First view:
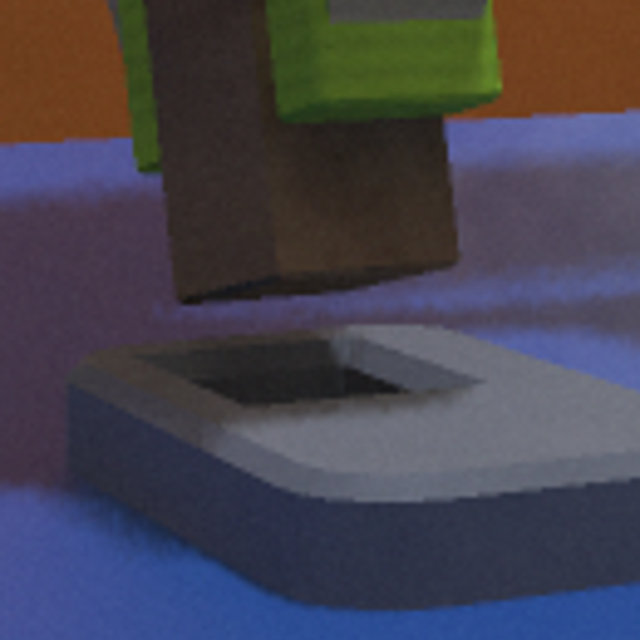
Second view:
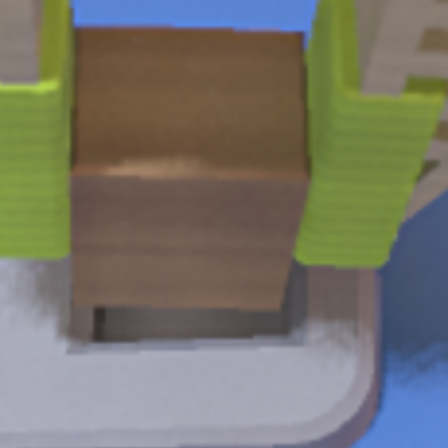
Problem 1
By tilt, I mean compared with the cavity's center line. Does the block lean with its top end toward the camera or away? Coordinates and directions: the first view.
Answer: away

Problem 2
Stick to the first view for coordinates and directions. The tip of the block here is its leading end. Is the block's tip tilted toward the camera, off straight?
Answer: Yes.

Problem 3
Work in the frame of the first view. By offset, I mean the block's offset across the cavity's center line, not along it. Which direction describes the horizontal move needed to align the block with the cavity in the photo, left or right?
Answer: Left

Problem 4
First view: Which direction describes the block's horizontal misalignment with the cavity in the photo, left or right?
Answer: Right

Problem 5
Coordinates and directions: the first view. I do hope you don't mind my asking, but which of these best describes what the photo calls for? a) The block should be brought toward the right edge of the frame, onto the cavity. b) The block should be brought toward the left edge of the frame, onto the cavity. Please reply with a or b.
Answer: b

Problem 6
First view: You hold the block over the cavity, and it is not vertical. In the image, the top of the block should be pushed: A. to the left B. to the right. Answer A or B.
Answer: B
